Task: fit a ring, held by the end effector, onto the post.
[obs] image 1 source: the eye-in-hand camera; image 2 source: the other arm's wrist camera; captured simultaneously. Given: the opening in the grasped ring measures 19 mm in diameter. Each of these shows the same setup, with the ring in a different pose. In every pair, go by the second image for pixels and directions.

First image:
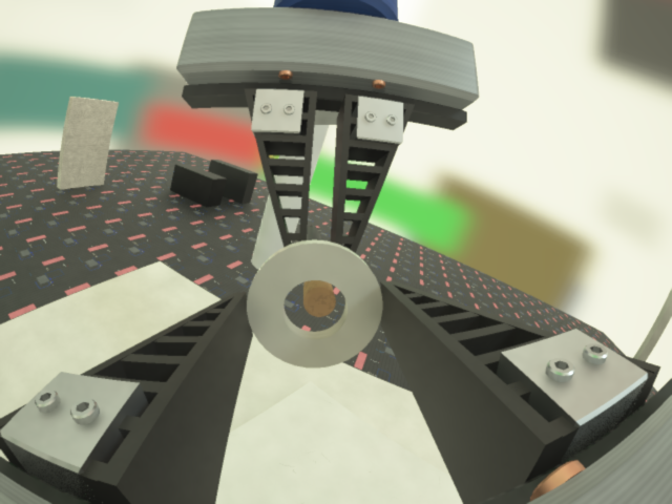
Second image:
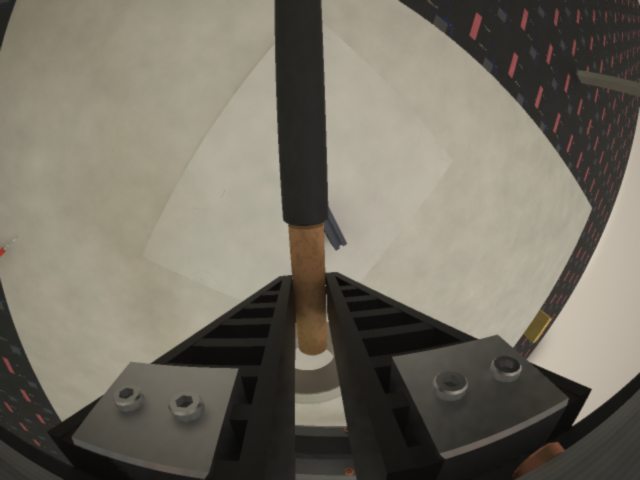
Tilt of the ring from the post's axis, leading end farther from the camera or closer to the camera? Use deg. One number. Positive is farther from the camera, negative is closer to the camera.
0

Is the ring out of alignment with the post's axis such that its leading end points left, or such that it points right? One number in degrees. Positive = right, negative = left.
0
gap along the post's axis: 1.2 mm

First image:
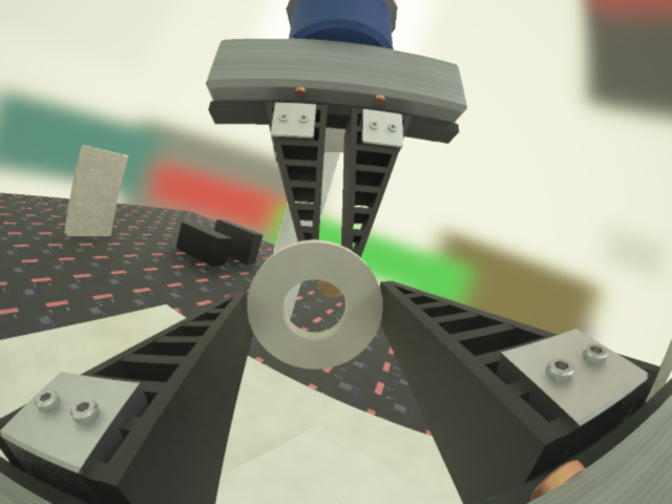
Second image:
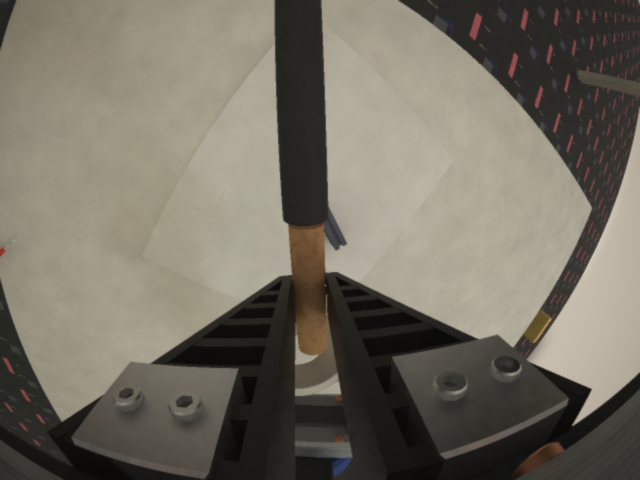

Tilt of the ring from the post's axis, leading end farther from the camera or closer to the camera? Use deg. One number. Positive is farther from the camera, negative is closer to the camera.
-10
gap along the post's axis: 3.6 mm
